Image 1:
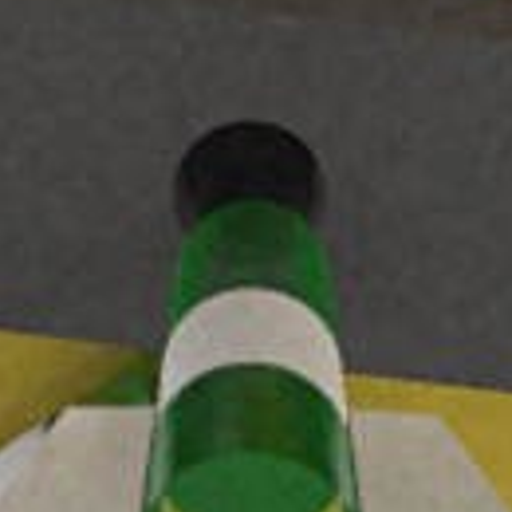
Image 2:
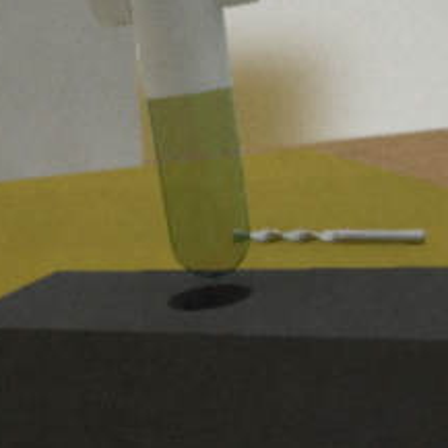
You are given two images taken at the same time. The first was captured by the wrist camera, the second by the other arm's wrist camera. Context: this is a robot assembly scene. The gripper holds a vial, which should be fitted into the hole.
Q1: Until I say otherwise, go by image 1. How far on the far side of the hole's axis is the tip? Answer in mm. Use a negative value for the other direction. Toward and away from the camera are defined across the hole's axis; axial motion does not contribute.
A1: 4.6
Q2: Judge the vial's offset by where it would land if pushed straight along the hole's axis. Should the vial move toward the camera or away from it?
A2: toward
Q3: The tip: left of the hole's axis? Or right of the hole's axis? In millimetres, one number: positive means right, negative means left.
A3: 0.3
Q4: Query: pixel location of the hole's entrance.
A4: x=249, y=194
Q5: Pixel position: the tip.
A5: x=252, y=253
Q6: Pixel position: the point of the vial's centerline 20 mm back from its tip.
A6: x=251, y=340
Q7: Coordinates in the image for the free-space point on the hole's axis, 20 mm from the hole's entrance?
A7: x=248, y=272
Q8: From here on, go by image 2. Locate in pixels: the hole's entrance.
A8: x=209, y=296
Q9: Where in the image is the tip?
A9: x=215, y=275
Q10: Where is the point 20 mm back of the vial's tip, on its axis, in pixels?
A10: x=195, y=137
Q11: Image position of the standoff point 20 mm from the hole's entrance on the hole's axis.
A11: x=188, y=156
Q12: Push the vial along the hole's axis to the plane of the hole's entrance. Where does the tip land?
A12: x=217, y=287
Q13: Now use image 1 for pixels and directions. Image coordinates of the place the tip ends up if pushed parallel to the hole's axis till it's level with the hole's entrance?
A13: x=252, y=246
